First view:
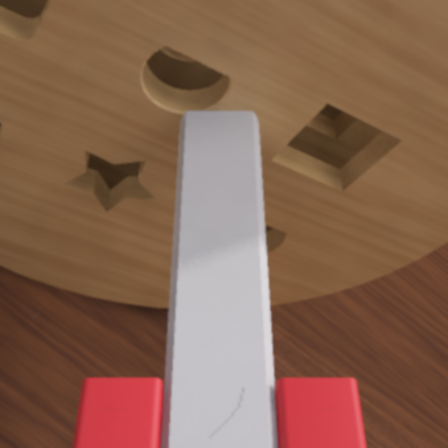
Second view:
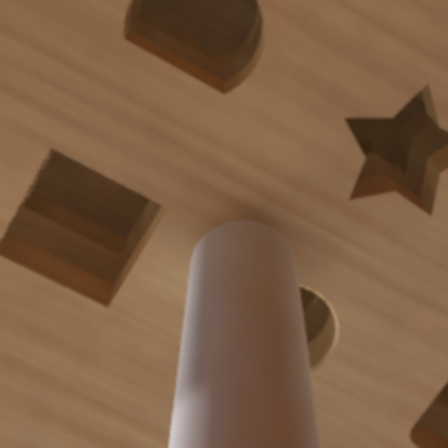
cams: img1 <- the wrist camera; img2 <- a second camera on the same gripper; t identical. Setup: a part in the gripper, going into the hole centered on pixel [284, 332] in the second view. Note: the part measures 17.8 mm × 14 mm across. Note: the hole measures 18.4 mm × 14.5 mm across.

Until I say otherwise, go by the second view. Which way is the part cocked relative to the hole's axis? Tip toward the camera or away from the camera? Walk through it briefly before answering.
If it were straight, the part would be seen about 29° from end-on
It's seen about 32° from end-on
Its rear end leans 32 - 29 = 3° away from the camera, so its tip points toward the camera
Answer: toward

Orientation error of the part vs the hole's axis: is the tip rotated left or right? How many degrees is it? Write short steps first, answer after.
Tip at (243, 266)
30 mm back along its center line: (244, 390)
If it were straight, that would be at (249, 382)
The difference has a component of 6.2 px left
At about 7.69 px/mm, that's 6.2 / 7.69 = 0.8 mm
Its rear end leans asin(0.8 / 30) = 2° that way, so its tip points right
Answer: right, 2 deg

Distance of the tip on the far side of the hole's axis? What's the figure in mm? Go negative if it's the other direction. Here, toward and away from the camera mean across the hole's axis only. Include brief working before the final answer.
The second view: tip at (243, 266), hole at (284, 332)
The first view: tip at (219, 128), hole at (186, 80)
Let g be the gap along the axis, d the offset away from the second view's camera, and s the offset to the right in the second view
s ≈ -5.8 mm
In the second view it looks -11.4 mm out along the axis: 0.56 g + 0.83 d + 0.03 s = -11.4
In the first view it looks 9.9 mm out along the axis: 0.65 g - 0.75 d + 0.14 s = 9.9
Solving: g = 0.5 mm, d = -13.9 mm
Answer: -13.9

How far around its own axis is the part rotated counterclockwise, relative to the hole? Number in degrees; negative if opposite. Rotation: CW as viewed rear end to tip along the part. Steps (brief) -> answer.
Across its tip, its midline runs from (191, 267) to (295, 266)
Matched to the hole, that would run from (197, 243) to (287, 289)
So it's rolled about 31° counterclockwise
Answer: +31

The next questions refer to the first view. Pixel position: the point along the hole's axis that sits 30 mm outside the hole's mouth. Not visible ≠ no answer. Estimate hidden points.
(176, 189)

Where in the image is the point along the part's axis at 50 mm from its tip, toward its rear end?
(219, 321)

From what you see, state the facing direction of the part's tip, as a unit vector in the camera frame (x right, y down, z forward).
[0.00, -0.73, 0.68]

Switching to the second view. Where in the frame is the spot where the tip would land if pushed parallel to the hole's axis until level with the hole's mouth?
(243, 265)

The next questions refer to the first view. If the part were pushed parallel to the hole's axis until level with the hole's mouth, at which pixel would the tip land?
(219, 126)

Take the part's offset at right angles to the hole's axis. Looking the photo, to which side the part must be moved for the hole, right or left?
Left
